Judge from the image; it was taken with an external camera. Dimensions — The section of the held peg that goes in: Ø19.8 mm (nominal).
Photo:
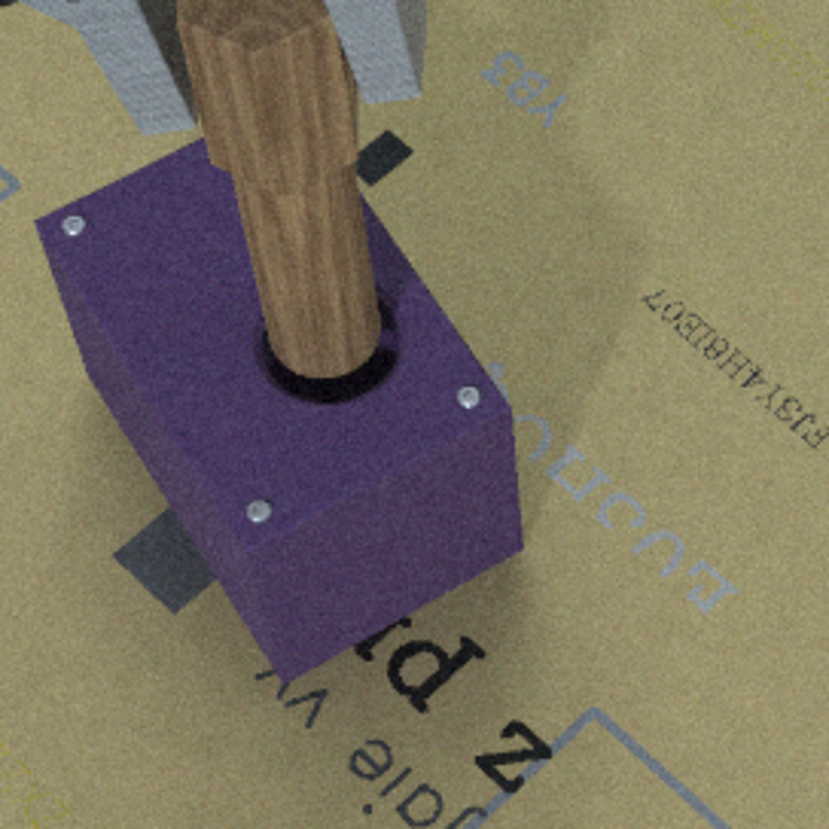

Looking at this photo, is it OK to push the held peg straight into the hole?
Yes. It's lined up and straight, so push it straight in.
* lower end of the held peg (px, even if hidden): (326, 334)
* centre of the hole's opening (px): (330, 338)
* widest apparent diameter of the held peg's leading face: 92 px
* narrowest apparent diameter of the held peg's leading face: 78 px
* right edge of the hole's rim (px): (398, 325)
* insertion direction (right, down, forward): [-0.07, 0.47, 0.88]
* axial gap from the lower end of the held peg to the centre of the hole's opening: 0.2 mm
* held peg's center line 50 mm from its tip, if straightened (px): (296, 184)
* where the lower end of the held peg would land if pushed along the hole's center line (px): (326, 335)
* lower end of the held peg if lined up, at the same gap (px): (330, 337)
